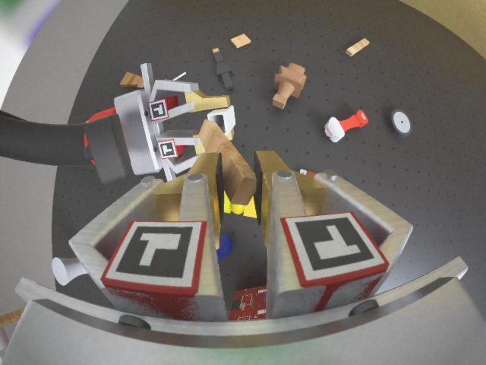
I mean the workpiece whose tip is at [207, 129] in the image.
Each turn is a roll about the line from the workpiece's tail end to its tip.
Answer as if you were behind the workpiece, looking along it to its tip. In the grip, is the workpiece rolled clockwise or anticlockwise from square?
clockwise

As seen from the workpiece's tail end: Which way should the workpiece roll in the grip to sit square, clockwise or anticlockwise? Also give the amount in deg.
anticlockwise, 27.9°

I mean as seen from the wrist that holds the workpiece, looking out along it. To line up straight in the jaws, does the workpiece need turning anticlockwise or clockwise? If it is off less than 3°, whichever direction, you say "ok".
anticlockwise

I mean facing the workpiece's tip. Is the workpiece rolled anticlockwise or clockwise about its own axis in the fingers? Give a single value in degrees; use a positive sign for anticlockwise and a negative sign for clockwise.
27.9
